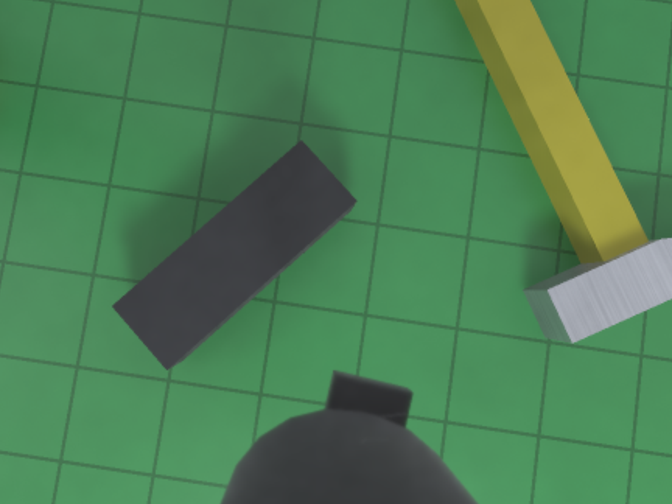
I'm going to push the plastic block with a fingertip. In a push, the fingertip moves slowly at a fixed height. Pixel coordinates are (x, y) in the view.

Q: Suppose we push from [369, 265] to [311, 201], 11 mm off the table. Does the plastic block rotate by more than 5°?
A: Yes
